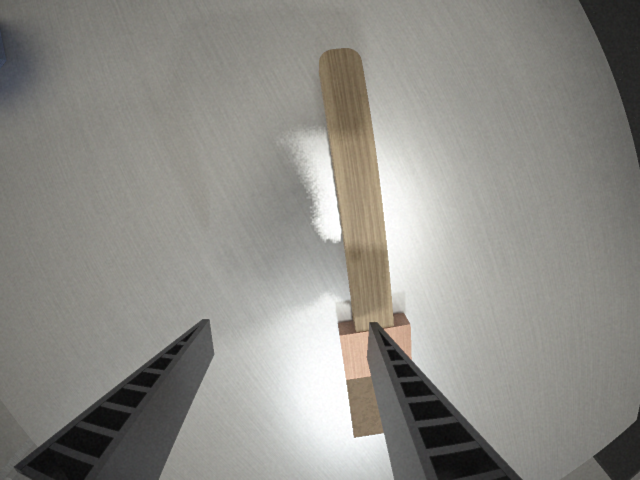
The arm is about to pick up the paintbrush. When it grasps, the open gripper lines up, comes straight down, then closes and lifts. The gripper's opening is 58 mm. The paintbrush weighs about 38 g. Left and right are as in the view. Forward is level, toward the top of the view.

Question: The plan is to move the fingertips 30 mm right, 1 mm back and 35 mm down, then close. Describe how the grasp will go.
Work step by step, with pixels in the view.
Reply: Open fingertips: (296, 305) and (418, 303)
Their height above the table: 7 mm
Way in: clear.
The fingers overlap it by 5 mm from their tips.
Width at the pads: 19 mm
Once gripped, the pads press on it head-on.
Weight: about 38 g
Center of mass: (370, 300), 2 mm horizontally from the middle of where it's gripped
The pads can hold that.
Answer: It's held firmly, and lifts cleanly.
